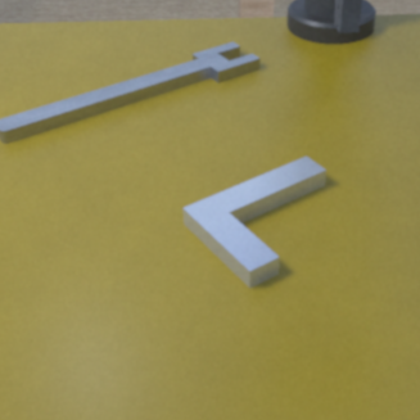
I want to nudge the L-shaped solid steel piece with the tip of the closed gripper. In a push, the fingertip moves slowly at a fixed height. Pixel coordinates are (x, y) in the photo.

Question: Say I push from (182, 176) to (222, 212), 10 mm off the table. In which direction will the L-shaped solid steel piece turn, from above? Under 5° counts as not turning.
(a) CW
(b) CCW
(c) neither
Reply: b
